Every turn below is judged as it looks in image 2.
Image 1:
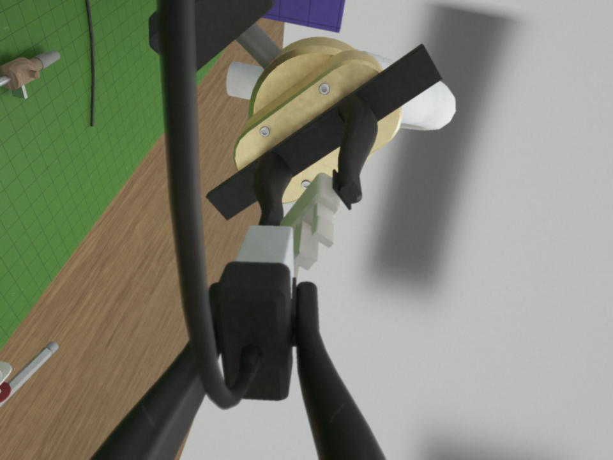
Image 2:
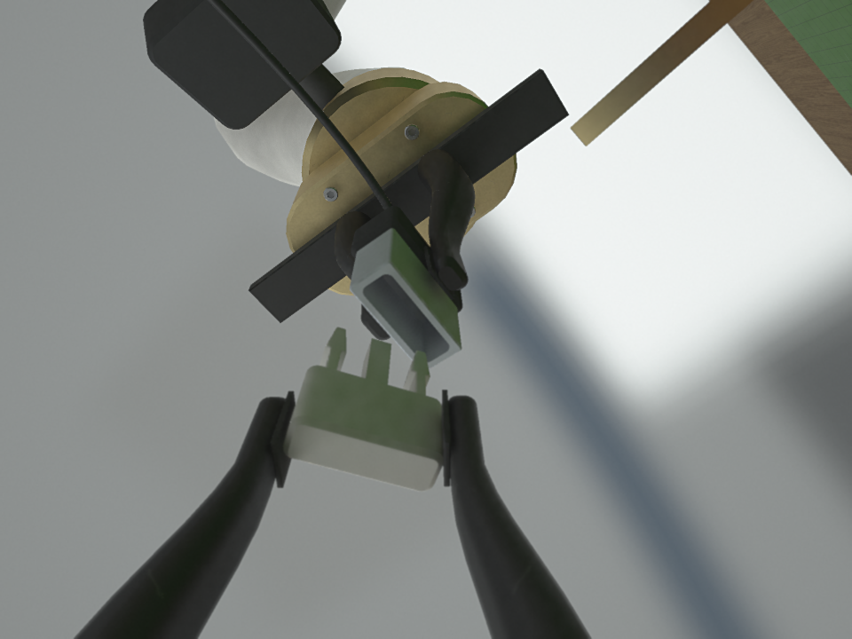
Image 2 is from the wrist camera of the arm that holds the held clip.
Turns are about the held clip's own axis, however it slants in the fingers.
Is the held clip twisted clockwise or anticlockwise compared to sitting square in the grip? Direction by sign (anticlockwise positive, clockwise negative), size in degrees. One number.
-19
